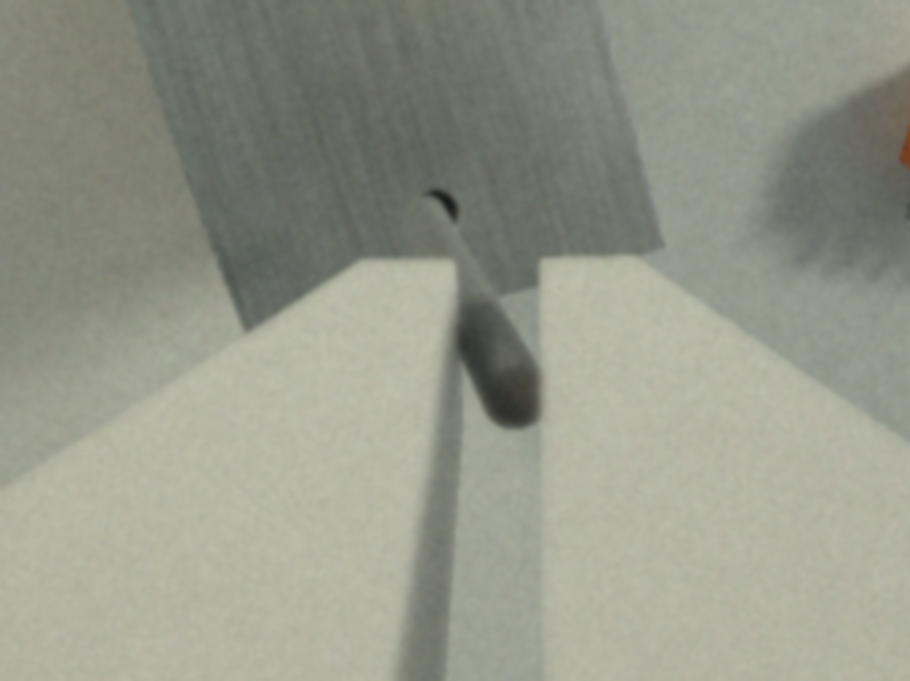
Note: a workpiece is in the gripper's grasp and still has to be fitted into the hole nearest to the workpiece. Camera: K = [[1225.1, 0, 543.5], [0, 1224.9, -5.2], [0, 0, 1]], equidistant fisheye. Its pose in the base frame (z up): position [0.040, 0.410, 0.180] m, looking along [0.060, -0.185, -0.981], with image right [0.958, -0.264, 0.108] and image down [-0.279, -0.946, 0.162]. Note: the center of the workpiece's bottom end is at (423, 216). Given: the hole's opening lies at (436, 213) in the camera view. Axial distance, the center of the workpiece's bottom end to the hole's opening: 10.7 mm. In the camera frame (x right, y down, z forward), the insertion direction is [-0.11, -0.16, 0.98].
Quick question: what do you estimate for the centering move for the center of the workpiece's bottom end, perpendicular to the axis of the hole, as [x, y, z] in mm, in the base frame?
[0.6, -3.8, 0.0]

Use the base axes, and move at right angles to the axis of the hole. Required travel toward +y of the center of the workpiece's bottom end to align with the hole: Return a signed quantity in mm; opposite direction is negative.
-3.8

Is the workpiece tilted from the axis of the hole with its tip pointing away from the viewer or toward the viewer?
Away

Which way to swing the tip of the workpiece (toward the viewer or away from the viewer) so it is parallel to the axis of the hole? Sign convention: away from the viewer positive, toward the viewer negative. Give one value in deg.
-4.9

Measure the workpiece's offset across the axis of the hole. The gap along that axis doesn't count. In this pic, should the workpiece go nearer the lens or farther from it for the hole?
Farther

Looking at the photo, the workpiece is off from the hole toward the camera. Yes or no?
Yes

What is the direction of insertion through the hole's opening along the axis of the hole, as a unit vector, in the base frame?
[0.00, 0.00, -1.00]

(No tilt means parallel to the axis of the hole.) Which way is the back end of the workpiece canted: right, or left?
It's canted right.
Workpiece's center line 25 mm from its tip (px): (457, 283)
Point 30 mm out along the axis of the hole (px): (444, 314)
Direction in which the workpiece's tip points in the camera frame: [-0.22, -0.07, 0.97]
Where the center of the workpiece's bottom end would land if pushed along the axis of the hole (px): (422, 187)
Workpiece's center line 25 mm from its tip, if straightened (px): (427, 306)
